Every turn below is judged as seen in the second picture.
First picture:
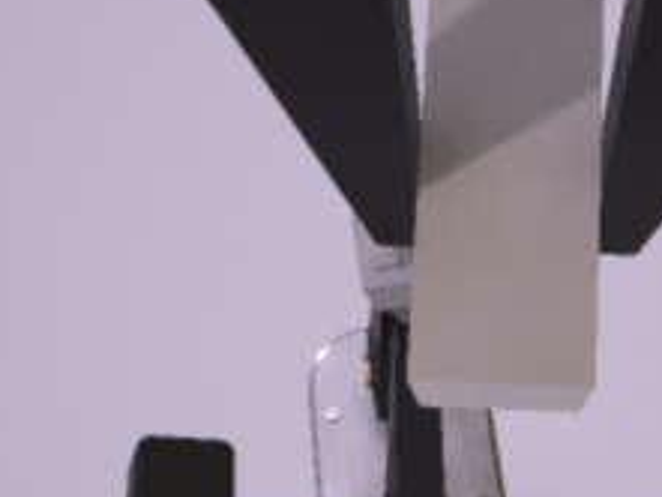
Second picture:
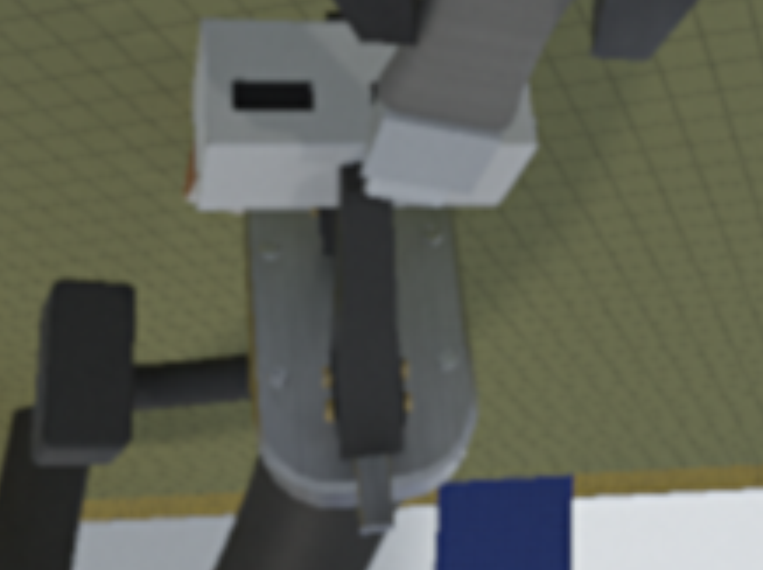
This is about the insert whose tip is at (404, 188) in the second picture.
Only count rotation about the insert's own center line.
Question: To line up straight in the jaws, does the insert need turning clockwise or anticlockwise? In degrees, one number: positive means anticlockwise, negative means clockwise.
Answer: 0
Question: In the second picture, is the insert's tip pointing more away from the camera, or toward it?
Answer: away
